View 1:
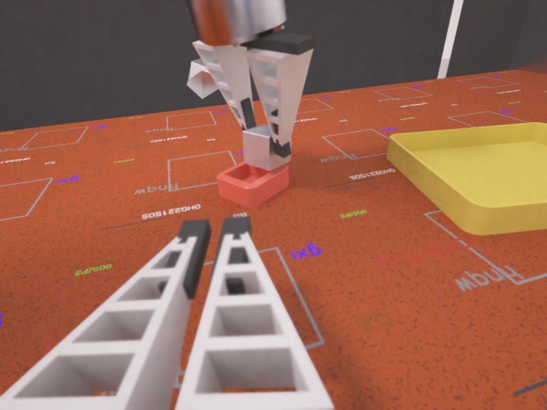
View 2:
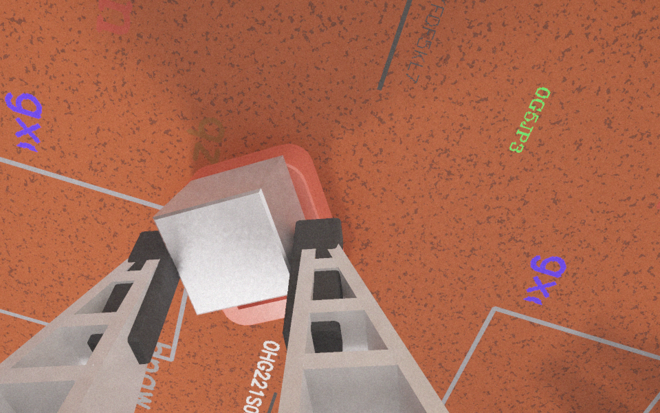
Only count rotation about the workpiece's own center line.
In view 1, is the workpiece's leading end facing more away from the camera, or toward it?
away
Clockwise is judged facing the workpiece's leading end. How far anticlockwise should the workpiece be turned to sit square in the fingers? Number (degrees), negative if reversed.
12
